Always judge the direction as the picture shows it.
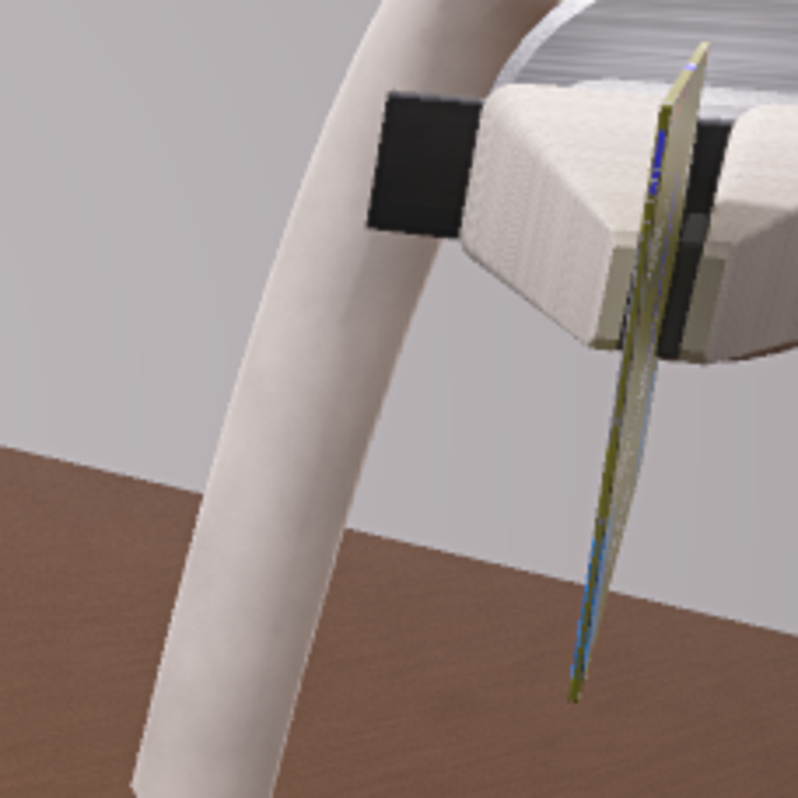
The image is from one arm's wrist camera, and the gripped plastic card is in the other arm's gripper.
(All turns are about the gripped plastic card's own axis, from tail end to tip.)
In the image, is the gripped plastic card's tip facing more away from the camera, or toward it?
Toward
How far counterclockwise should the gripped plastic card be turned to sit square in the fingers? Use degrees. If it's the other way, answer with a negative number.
-3
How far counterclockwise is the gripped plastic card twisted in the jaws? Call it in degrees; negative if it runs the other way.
3
